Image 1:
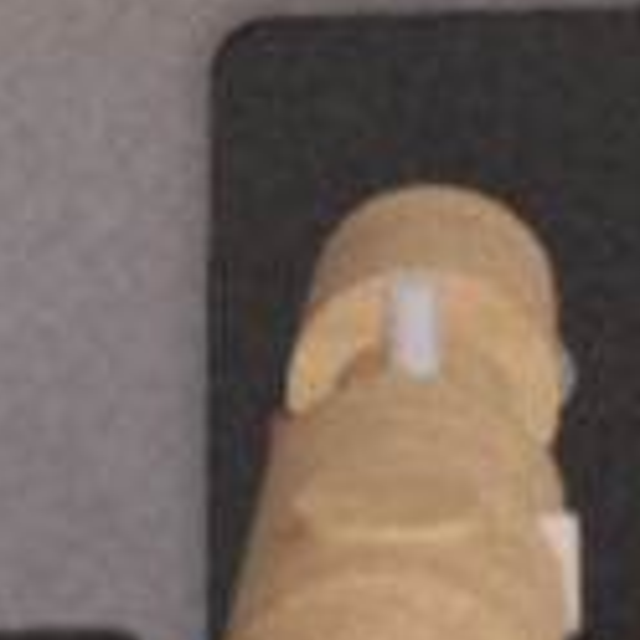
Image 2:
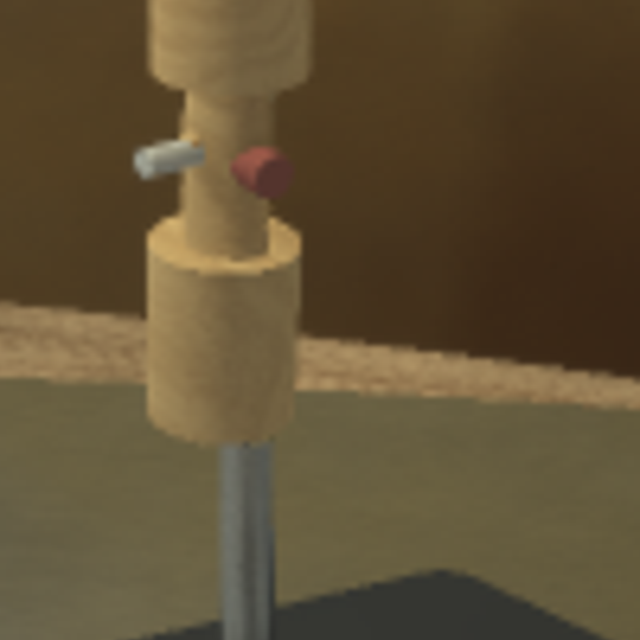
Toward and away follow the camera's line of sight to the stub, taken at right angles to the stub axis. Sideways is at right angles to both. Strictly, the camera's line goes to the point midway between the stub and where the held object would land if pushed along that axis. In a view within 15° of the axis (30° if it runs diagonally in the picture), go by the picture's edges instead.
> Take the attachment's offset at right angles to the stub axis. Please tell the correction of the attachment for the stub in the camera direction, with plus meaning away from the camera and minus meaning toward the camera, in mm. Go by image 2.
+12.4 mm
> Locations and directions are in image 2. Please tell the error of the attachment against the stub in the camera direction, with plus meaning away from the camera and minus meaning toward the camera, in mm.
-12.4 mm
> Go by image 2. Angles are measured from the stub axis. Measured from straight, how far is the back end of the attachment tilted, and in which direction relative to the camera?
12°, toward the camera
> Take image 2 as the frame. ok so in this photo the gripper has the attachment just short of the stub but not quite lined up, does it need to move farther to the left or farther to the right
farther to the right
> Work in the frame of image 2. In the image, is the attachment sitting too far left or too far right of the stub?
Left
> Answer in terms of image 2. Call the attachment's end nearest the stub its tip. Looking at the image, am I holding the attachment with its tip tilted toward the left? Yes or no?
Yes
